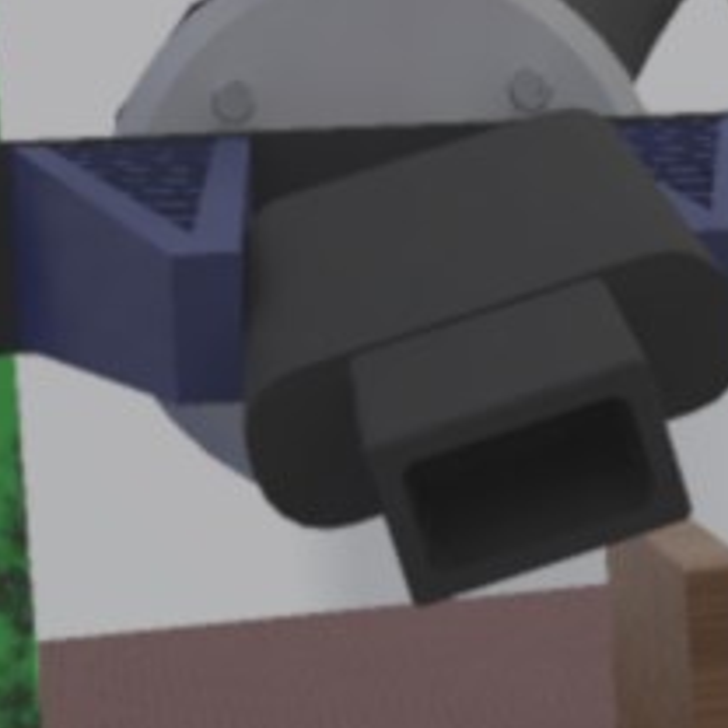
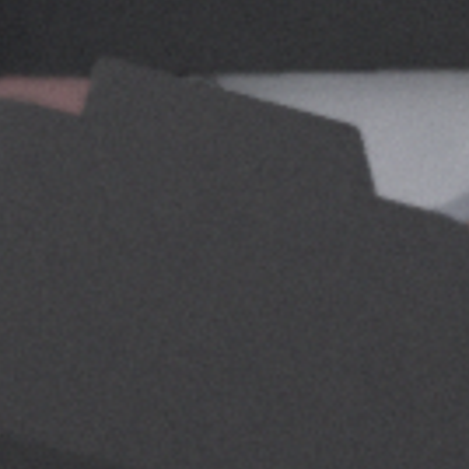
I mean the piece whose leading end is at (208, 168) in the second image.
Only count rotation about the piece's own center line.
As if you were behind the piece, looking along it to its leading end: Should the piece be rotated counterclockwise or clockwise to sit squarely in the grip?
counterclockwise
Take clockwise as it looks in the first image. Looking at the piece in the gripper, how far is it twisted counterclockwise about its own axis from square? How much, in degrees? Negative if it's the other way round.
15.8
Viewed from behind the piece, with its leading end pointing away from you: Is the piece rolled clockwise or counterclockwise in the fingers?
clockwise
